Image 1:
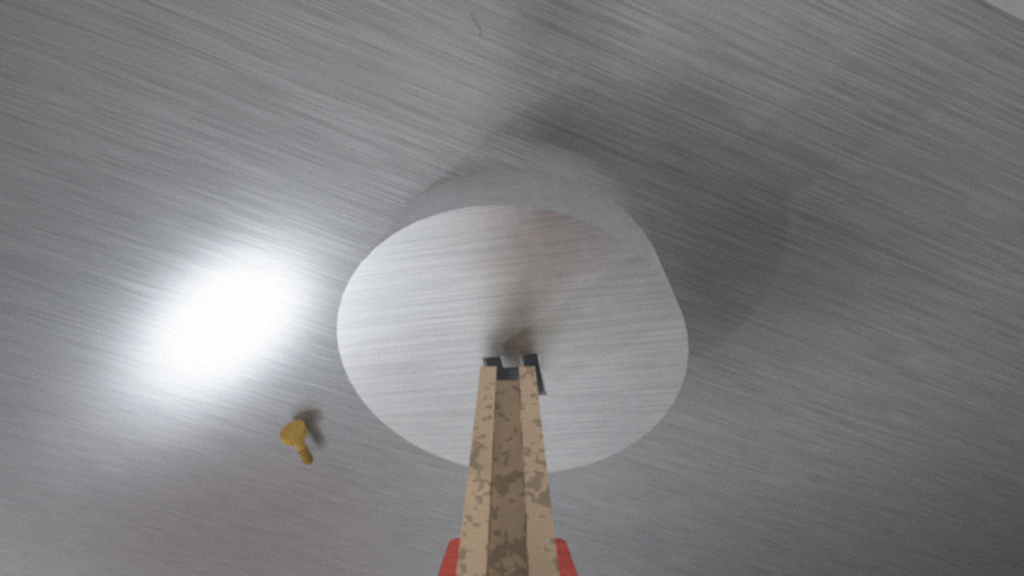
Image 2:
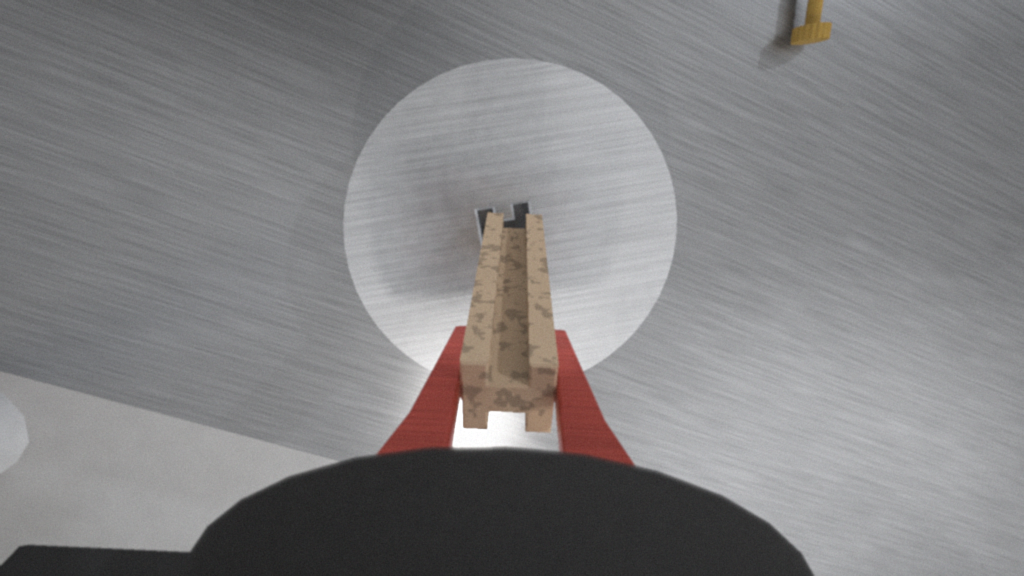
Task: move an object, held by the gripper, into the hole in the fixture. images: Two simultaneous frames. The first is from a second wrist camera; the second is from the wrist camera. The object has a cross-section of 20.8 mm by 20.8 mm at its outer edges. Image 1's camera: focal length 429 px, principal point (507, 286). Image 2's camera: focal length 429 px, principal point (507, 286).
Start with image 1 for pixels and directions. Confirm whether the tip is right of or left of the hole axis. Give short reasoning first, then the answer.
Tip at (507, 389), hole at (515, 376)
Gap along the axis ≈ 8.0 mm
Pushed straight in, it lands at (509, 374)
Its miss has a component of 6.1 px left
Scale that way ≈ 2.45 px/mm
Offset = 6.1 / 2.45 = 2.5 mm
Final answer: left
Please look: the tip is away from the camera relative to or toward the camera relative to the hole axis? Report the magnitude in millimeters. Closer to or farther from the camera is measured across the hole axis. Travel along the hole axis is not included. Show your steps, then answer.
Tip at (507, 389), hole at (515, 376)
Gap along the axis ≈ 8.0 mm
Pushed straight in, it lands at (509, 374)
Its miss has a component of 1.1 px toward the camera
Scale that way ≈ 1.79 px/mm
Offset = 1.1 / 1.79 = 0.6 mm
Final answer: toward, 0.6 mm
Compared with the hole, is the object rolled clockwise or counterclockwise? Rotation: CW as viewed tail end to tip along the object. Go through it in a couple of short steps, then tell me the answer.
Across its tip, its midline runs from (482, 389) to (532, 389)
Matched to the hole, that would run from (483, 393) to (532, 385)
So it's rolled about 10° clockwise
Final answer: clockwise
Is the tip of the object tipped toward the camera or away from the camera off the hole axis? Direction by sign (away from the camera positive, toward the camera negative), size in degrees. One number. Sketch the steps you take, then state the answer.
If it were straight, the object would be seen about 46° from end-on
It's seen about 33° from end-on
Its tail end leans 46 - 33 = 13° toward the camera, so its tip points away from the camera
Final answer: 13
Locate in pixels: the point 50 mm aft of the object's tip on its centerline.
(507, 488)
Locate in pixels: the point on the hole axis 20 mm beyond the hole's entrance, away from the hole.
(511, 415)
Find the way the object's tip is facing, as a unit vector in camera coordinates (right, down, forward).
[0.00, -0.33, 0.94]
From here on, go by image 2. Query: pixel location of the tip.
(513, 237)
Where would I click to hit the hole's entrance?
(506, 232)
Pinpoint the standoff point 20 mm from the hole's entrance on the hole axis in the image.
(510, 242)
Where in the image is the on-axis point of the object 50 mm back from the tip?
(511, 307)
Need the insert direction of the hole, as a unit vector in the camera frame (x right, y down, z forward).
[-0.07, -0.30, 0.95]
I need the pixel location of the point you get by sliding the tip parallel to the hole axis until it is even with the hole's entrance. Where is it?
(512, 234)
